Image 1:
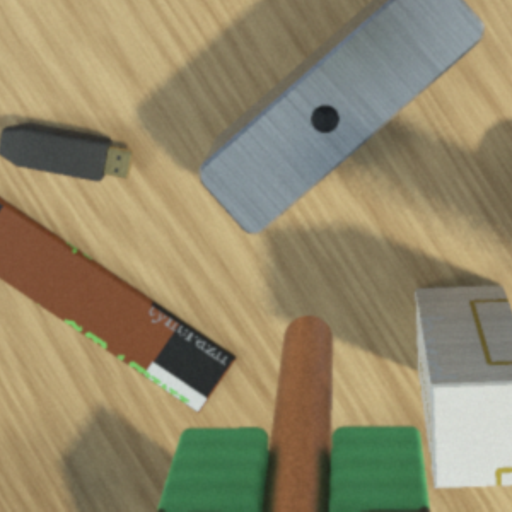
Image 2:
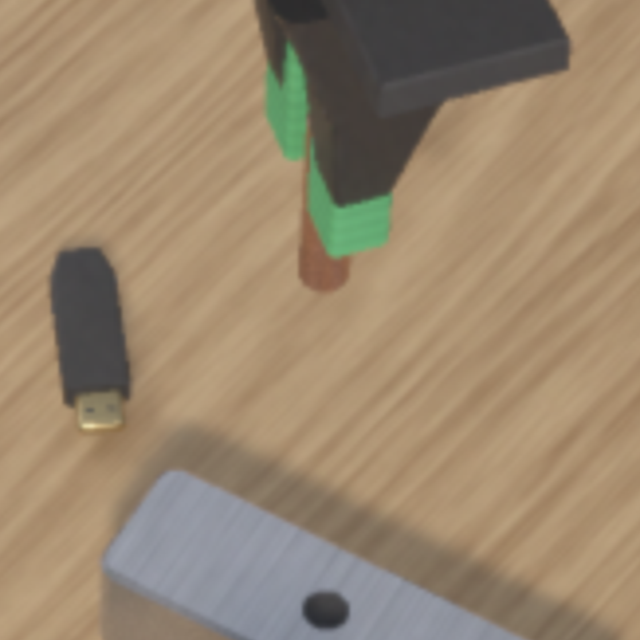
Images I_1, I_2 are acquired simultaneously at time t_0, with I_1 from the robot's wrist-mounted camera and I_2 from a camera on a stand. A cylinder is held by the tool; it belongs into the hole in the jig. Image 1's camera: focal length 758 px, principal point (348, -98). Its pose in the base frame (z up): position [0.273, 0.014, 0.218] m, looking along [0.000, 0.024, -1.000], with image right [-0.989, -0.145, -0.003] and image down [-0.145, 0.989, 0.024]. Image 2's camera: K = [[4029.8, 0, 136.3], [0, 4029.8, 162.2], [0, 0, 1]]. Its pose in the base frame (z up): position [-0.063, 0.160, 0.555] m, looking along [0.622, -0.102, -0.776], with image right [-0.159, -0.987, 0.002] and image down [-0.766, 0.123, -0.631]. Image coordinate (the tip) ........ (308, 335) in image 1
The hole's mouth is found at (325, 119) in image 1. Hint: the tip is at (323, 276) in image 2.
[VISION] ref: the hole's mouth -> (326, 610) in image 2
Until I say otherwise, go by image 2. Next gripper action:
Move the cylinder 3.6 mm right and 2.1 mm away from the camera. Then guide it straight in.
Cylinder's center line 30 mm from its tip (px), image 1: (296, 507)
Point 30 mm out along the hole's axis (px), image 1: (320, 161)
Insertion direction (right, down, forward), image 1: [0.00, -0.02, 1.00]
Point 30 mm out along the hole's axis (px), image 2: (333, 501)
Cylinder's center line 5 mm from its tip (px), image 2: (325, 254)
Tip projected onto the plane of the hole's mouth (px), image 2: (302, 619)
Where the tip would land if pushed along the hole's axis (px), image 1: (327, 134)
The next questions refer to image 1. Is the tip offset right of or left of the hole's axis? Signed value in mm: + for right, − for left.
0.9
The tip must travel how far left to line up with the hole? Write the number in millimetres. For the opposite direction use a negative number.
0.9
